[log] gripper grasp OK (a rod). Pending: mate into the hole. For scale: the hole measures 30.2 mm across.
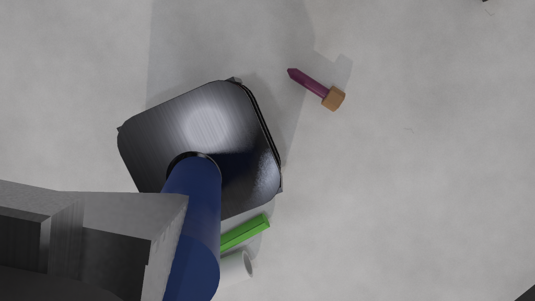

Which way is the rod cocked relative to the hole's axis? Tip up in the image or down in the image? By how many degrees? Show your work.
Tip at (195, 180)
50 mm back along its center line: (186, 218)
If it were straight, that would be at (164, 213)
The difference has a component of 5.7 px down in the image
At about 2.29 px/mm, that's 5.7 / 2.29 = 2.5 mm
Its rear end leans asin(2.5 / 50) = 3° that way, so its tip points up in the image
Answer: up, 3 deg
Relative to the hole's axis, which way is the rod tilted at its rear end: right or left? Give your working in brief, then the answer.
Tip at (195, 180)
50 mm back along its center line: (186, 218)
If it were straight, that would be at (164, 213)
The difference has a component of 20.6 px right
At about 2.39 px/mm, that's 20.6 / 2.39 = 8.6 mm
Its rear end leans asin(8.6 / 50) = 10° that way, so its tip points left
Answer: right
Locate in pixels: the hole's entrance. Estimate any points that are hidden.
(193, 178)
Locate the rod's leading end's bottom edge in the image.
(196, 204)
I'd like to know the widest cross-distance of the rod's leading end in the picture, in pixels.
51 px
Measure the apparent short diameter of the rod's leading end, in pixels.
48 px
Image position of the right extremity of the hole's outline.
(220, 179)
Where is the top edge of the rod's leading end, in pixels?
(194, 156)
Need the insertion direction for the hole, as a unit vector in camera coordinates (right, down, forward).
[0.04, -0.18, 0.98]
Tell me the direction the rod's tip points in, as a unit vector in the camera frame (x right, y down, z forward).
[-0.13, -0.23, 0.97]
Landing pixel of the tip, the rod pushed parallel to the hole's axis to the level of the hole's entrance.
(197, 179)
